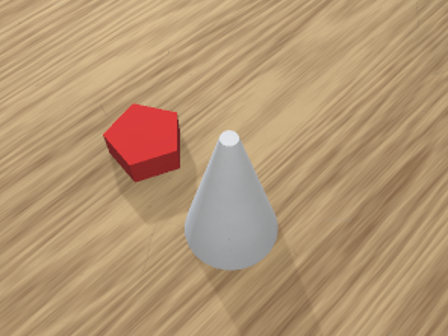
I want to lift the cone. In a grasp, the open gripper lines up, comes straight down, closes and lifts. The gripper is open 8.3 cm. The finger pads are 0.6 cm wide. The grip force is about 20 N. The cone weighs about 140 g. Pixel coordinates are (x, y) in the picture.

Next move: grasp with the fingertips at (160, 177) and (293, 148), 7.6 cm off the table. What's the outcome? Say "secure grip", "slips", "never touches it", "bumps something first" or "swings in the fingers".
secure grip
